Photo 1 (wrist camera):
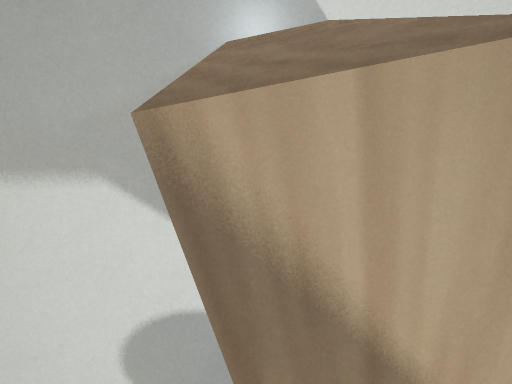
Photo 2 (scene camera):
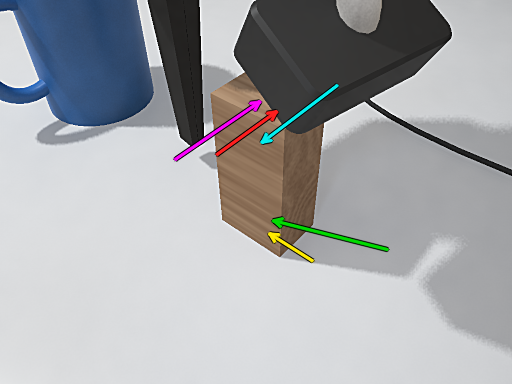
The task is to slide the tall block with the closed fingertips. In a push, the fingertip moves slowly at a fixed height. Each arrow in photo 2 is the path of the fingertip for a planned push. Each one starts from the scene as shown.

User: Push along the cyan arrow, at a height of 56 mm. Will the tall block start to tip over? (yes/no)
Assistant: yes

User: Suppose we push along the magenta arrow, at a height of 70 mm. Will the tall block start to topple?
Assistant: Yes.
